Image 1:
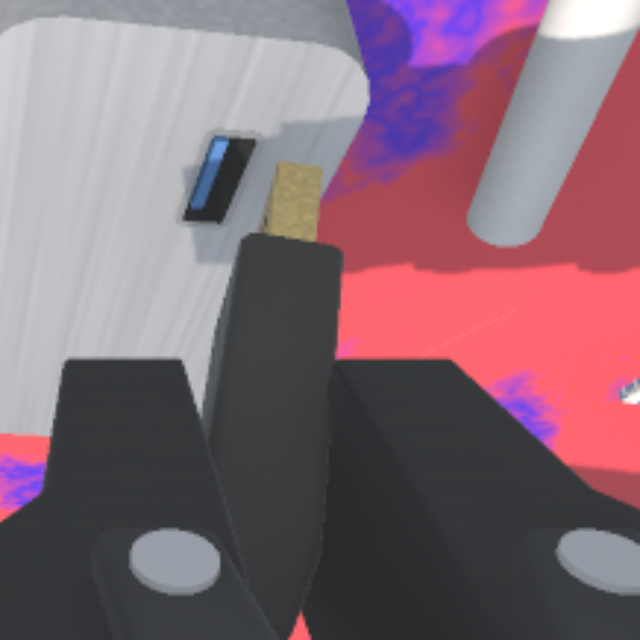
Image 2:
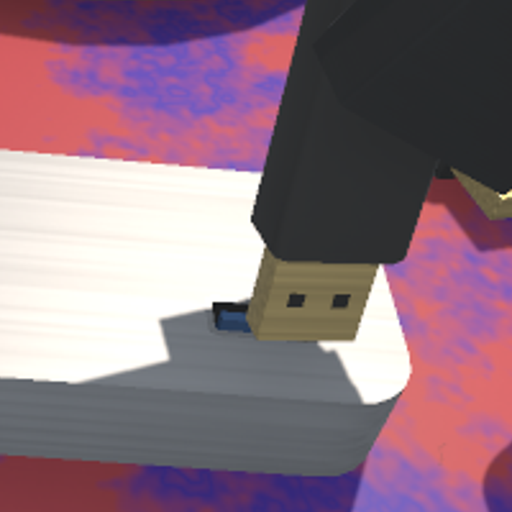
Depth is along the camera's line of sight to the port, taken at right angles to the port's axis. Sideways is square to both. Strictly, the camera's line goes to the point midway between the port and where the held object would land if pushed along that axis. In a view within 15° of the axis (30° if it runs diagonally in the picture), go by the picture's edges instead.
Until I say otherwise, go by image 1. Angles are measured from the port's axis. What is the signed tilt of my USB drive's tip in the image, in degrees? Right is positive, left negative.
12°

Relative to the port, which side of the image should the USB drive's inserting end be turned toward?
Left

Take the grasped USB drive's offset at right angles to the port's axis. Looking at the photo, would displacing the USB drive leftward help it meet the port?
Yes

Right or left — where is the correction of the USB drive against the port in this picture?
Left

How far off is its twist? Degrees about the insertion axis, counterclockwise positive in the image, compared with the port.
+7

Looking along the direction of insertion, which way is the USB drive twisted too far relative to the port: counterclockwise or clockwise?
counterclockwise

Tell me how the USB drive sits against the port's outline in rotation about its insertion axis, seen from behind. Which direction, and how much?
Counterclockwise, 7 degrees

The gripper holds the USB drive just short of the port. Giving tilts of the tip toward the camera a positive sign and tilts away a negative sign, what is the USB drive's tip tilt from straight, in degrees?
-6°

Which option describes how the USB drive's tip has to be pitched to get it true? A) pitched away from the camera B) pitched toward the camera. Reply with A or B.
B
